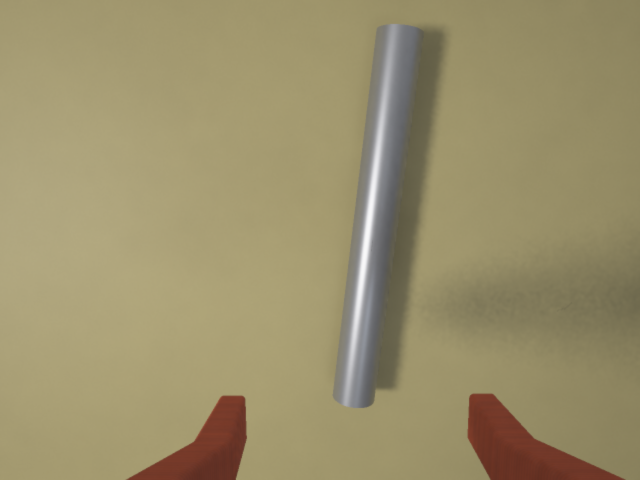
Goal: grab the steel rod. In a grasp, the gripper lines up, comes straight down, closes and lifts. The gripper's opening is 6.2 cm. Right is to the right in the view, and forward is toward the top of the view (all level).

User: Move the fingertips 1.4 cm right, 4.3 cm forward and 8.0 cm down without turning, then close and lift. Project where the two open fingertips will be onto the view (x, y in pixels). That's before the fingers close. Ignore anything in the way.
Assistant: (304, 227) and (449, 226)

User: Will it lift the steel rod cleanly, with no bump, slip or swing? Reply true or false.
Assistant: true
